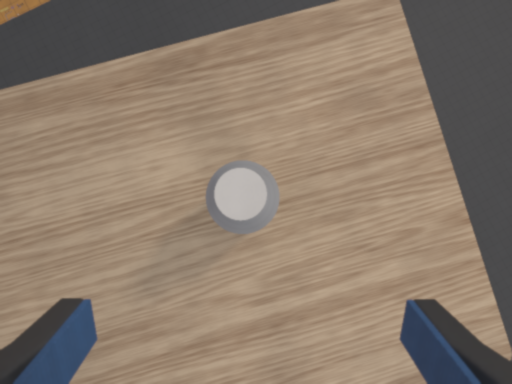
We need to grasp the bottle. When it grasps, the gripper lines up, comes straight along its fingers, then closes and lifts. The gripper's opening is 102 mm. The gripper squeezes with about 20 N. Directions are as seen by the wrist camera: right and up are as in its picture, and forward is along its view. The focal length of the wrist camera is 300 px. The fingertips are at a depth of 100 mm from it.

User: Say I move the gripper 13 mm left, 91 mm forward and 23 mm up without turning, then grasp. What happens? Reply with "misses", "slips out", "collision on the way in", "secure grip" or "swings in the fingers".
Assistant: slips out

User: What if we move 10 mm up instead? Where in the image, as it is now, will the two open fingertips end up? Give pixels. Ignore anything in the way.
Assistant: (94, 289) and (401, 290)

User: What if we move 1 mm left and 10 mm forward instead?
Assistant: (106, 306) and (385, 306)

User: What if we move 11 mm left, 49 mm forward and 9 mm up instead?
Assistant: (125, 258) and (332, 259)

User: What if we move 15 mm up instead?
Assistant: (95, 272) and (402, 273)

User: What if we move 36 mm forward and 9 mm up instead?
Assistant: (137, 264) and (363, 265)

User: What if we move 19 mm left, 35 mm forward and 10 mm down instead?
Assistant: (93, 307) and (321, 308)
